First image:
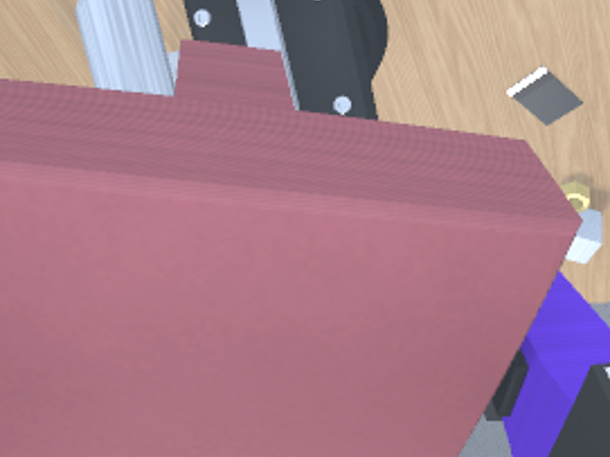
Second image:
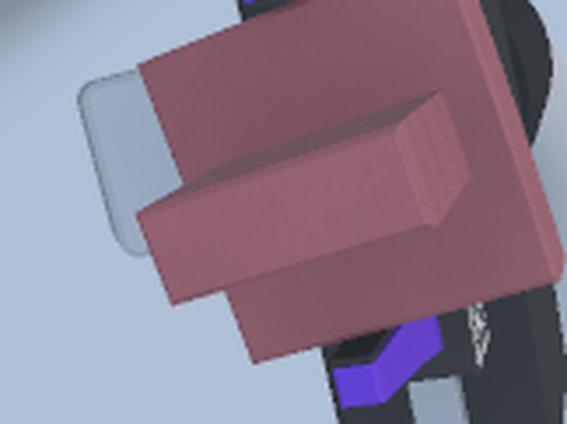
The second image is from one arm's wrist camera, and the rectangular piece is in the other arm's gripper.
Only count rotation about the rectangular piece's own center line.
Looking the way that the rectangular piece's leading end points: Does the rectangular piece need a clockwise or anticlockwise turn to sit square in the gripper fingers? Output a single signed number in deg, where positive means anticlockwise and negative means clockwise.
+8
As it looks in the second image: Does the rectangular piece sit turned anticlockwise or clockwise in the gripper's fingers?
Anticlockwise
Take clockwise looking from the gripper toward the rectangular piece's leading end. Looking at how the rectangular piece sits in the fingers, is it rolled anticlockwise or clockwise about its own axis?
Clockwise
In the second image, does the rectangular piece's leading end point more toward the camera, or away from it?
Toward
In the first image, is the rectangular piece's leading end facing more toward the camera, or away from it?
Away
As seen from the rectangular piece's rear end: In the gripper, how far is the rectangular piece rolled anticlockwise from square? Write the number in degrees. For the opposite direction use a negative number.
-8
